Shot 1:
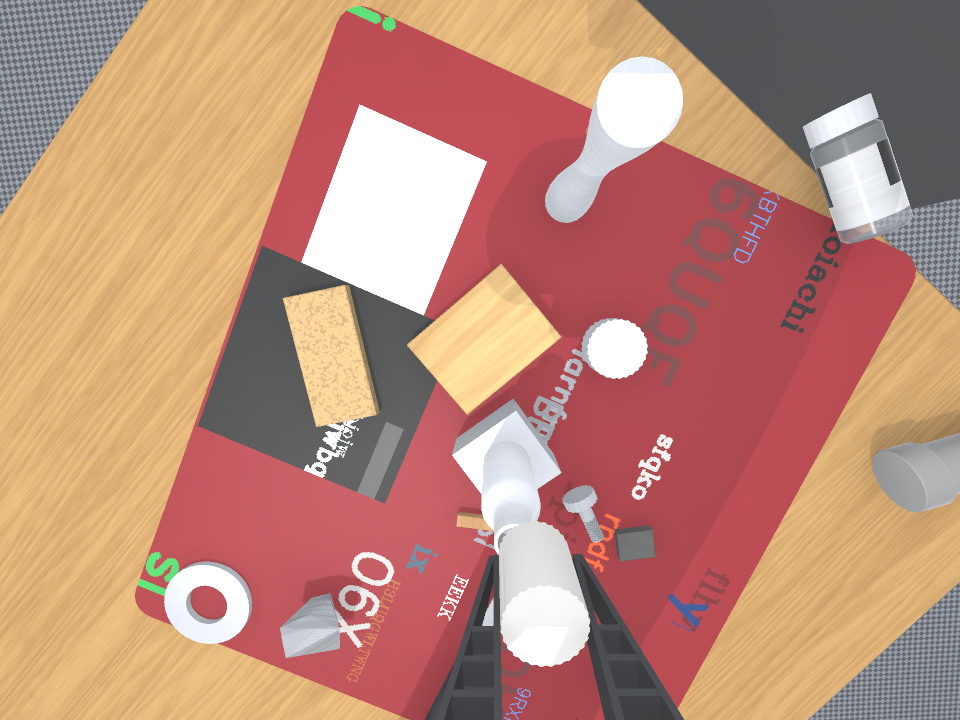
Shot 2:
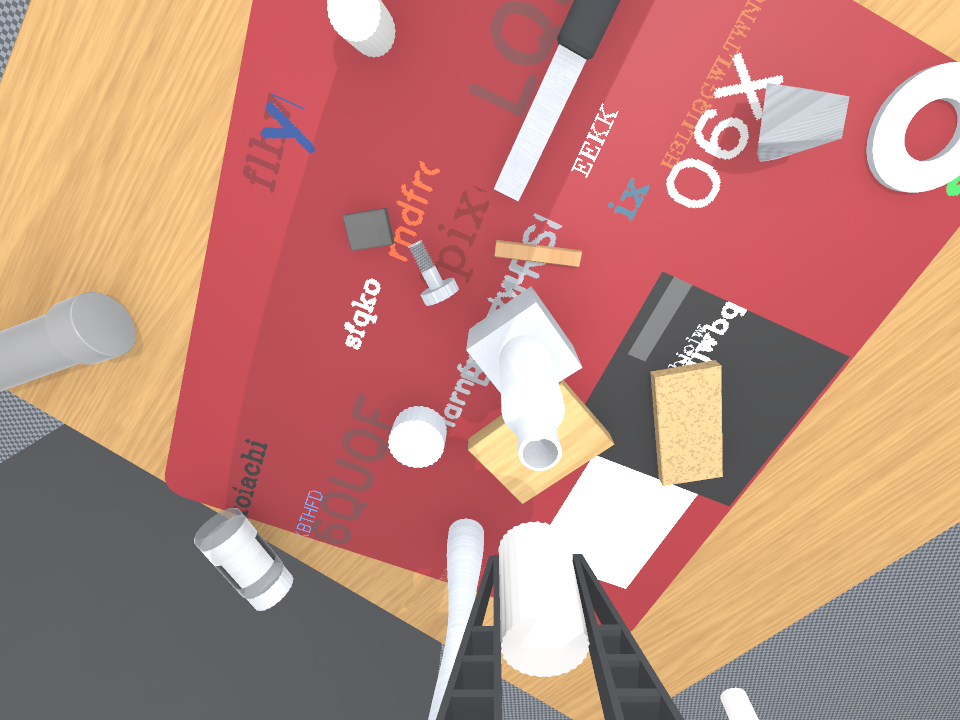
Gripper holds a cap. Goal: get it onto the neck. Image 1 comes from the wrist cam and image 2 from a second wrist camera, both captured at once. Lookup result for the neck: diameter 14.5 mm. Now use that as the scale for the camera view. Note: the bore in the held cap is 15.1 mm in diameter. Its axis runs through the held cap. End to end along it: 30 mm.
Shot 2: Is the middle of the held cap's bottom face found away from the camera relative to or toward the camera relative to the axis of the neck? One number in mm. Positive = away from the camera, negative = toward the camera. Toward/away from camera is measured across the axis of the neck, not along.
12.1

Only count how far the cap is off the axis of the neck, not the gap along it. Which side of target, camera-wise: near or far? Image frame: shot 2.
Far.

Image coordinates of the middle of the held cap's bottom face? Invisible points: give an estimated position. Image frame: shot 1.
(533, 554)

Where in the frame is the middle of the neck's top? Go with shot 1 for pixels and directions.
(514, 543)

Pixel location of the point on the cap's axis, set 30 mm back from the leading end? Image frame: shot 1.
(545, 626)

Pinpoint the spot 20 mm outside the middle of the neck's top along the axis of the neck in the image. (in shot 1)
(517, 576)

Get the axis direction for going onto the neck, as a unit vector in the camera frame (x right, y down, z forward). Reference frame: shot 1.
[0.02, -0.13, 0.99]

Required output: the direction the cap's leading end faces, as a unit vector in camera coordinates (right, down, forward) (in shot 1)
[0.02, -0.15, 0.99]

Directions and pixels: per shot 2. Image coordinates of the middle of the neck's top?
(540, 453)

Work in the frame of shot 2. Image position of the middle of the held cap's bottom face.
(533, 549)

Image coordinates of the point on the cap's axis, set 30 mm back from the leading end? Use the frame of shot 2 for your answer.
(544, 647)

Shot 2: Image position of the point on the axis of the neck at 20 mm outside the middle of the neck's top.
(546, 492)

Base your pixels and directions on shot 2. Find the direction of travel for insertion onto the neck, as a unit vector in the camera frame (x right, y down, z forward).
[0.02, -0.40, 0.92]

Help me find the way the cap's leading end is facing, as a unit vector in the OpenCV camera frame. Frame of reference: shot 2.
[0.02, -0.38, 0.92]

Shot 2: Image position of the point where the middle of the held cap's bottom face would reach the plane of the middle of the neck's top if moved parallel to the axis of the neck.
(526, 484)

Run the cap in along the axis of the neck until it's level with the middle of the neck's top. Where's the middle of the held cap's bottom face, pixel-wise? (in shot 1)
(526, 509)

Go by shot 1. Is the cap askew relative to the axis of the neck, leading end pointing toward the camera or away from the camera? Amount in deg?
toward, 1 degree
